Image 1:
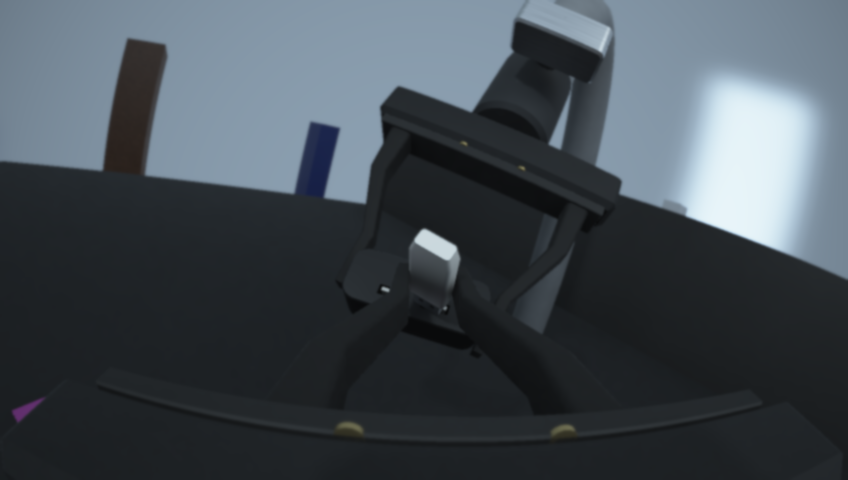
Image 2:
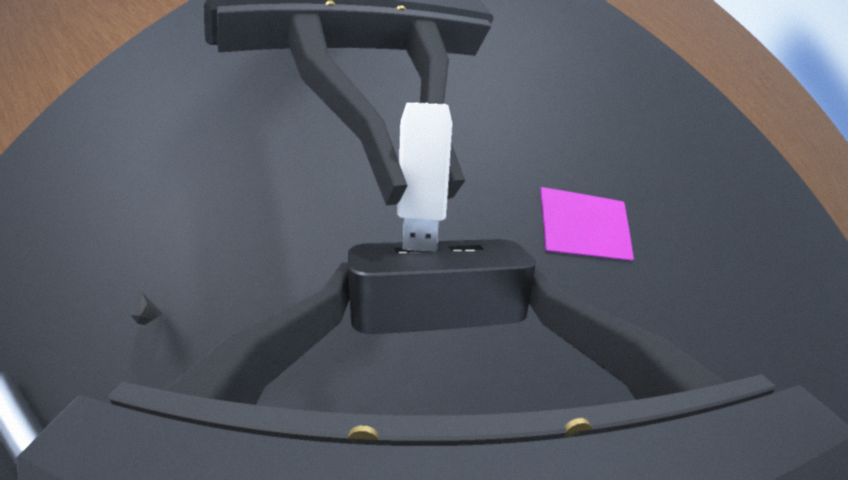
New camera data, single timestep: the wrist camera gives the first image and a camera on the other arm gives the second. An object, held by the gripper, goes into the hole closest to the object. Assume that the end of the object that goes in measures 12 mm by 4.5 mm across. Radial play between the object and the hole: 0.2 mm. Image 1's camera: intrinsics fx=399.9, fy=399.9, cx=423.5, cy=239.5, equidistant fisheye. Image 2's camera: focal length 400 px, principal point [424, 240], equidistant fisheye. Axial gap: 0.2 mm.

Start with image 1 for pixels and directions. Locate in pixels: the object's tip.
[428, 304]
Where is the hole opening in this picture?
[435, 306]
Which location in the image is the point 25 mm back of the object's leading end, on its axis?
[431, 279]
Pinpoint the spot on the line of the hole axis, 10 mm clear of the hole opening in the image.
[436, 296]
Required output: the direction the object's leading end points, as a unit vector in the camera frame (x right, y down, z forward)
[-0.03, 0.52, 0.85]
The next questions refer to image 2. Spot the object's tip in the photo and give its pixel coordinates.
[420, 248]
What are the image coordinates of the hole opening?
[412, 249]
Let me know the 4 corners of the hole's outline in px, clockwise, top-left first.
[394, 247], [428, 246], [431, 251], [395, 253]
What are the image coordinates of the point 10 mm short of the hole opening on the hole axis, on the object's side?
[413, 222]
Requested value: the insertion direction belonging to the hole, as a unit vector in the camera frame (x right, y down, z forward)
[-0.04, 0.93, 0.36]
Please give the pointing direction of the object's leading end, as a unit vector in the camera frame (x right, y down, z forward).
[-0.05, 0.94, 0.34]
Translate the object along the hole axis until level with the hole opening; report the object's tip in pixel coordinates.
[420, 249]
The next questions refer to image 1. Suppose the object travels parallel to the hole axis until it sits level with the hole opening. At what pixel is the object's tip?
[428, 304]
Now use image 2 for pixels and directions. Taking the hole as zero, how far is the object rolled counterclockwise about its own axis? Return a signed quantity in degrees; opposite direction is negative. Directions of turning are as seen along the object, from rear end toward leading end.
-15
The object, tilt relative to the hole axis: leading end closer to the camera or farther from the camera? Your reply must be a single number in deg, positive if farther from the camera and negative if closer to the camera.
-1
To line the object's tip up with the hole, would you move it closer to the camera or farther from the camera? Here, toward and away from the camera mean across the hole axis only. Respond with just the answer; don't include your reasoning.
closer
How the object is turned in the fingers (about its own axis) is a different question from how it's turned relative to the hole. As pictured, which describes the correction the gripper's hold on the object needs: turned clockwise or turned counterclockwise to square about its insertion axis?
It needs to be turned counterclockwise.
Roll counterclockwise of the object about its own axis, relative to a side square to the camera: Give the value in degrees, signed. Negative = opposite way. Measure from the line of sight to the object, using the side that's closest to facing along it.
-4
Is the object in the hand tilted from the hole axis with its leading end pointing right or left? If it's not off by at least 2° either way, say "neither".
neither
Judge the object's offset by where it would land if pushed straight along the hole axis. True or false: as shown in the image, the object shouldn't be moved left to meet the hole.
False
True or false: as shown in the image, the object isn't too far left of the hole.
True
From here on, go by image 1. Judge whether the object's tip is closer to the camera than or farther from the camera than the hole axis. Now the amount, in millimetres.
0 mm
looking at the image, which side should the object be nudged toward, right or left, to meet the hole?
right
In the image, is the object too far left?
Yes
